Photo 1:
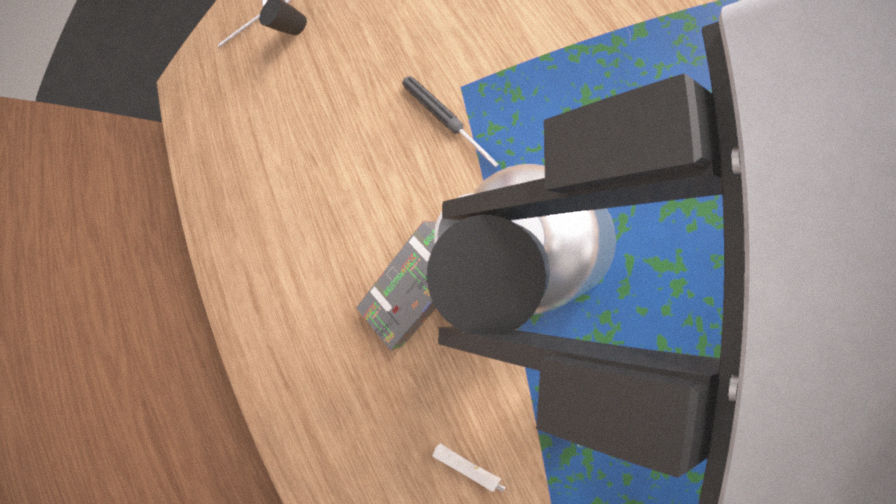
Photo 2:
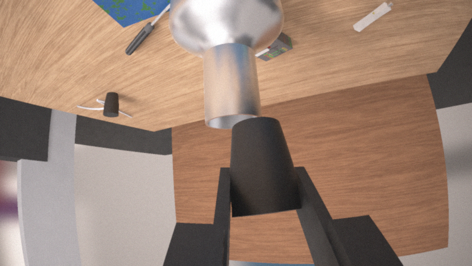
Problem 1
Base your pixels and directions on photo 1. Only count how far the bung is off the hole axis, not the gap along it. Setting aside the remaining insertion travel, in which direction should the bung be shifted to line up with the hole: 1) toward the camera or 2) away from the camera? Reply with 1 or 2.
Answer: 2
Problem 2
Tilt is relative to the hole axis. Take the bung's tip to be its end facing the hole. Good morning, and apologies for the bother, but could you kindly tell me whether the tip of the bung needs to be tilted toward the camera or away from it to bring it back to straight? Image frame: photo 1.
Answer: Toward
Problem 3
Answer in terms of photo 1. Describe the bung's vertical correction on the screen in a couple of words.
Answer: Move it up
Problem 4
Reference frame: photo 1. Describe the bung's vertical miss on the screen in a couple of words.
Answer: Too far down
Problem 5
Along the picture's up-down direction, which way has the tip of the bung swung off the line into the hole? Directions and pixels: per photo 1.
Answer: Upward
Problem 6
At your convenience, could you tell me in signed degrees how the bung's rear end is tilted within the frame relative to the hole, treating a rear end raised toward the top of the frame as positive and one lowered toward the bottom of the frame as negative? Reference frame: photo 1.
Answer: -1.5°
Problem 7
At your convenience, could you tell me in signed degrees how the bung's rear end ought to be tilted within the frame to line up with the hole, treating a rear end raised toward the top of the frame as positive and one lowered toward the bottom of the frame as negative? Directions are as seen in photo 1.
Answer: +1.5°
